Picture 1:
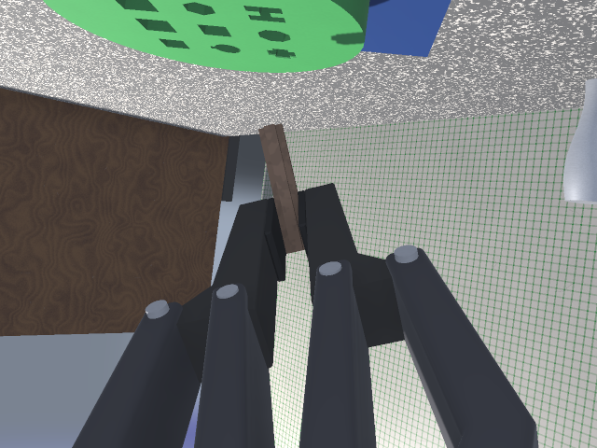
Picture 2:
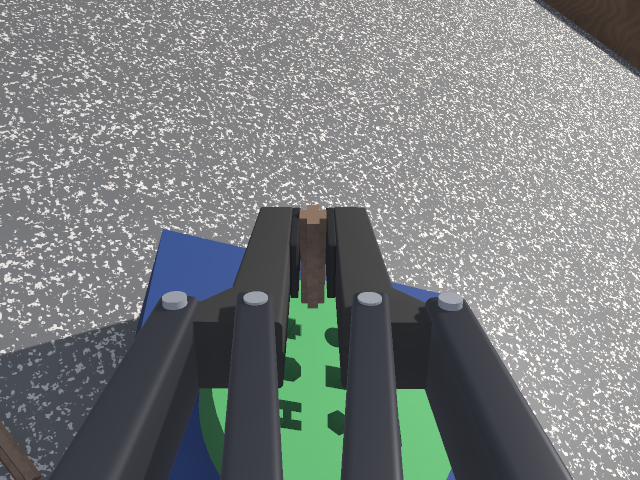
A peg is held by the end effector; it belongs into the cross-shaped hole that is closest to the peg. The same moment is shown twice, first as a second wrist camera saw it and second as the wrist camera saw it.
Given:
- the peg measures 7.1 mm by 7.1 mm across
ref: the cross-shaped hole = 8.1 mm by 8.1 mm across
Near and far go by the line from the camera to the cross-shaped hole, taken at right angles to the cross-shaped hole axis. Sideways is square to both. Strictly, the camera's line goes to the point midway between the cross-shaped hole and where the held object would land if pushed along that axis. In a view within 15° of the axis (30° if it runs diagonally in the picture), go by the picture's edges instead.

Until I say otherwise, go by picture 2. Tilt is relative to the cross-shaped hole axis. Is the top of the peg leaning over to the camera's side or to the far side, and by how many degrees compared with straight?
To the camera's side, 9 degrees.
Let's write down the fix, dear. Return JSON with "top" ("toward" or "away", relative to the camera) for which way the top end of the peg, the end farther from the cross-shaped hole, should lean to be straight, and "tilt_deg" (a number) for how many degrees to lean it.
{"top": "away", "tilt_deg": 9}
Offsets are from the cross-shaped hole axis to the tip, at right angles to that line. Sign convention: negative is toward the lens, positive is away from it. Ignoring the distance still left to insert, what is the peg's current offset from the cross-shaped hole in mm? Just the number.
-3.8
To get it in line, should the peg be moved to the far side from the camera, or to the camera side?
To the far side from the camera, 3.8 mm.
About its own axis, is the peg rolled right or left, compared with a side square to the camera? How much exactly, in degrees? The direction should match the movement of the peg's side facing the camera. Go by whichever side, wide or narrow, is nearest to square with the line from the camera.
0°
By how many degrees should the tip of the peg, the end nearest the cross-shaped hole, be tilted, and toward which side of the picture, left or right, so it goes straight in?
18° to the left
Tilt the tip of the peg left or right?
Left
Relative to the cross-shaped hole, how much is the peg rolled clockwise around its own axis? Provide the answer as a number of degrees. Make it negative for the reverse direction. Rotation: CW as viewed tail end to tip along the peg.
+1
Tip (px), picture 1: [270, 127]
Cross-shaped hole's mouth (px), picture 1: [281, 53]
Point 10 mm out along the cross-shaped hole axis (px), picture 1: [277, 86]
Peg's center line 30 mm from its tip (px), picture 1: [293, 225]
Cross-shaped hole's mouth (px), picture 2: [289, 328]
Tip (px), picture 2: [312, 299]
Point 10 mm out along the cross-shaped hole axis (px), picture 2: [298, 311]
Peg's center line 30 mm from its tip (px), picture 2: [313, 233]
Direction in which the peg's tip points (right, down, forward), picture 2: [-0.01, 0.67, 0.74]
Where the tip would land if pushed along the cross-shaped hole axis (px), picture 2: [288, 338]
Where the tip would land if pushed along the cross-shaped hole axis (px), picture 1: [280, 49]
